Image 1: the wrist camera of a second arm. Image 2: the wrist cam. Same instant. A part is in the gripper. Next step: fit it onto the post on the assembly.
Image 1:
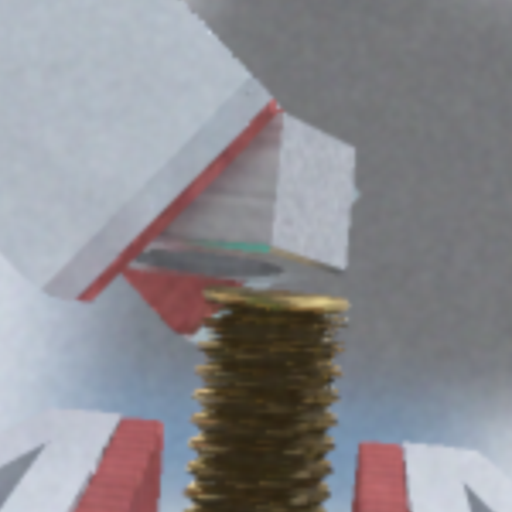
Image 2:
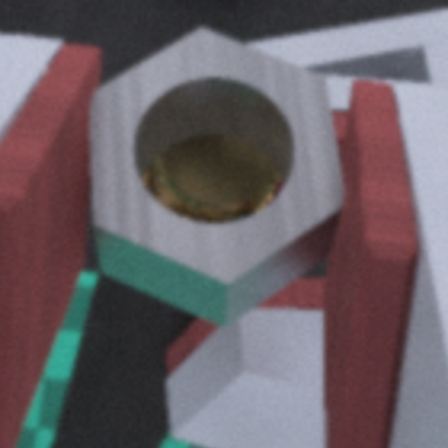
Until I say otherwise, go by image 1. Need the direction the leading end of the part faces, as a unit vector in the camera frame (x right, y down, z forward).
[-0.09, 0.99, -0.08]
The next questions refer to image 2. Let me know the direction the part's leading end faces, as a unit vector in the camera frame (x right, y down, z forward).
[-0.02, 0.56, 0.83]
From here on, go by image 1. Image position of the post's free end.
(276, 292)
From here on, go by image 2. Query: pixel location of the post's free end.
(218, 148)
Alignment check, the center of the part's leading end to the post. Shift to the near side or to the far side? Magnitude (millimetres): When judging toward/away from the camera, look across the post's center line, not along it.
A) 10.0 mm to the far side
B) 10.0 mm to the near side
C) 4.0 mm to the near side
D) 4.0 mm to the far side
D
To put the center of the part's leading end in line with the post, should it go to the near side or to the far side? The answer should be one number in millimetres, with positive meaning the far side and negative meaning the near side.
4.0
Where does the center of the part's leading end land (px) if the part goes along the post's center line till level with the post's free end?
(208, 210)
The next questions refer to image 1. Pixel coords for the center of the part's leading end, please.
(205, 263)
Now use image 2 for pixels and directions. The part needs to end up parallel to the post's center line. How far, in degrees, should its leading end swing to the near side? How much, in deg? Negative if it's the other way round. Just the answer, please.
4
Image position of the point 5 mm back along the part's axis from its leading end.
(213, 163)
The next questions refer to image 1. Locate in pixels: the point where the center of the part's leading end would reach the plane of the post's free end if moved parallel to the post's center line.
(203, 284)
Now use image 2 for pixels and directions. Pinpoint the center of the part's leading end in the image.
(212, 201)
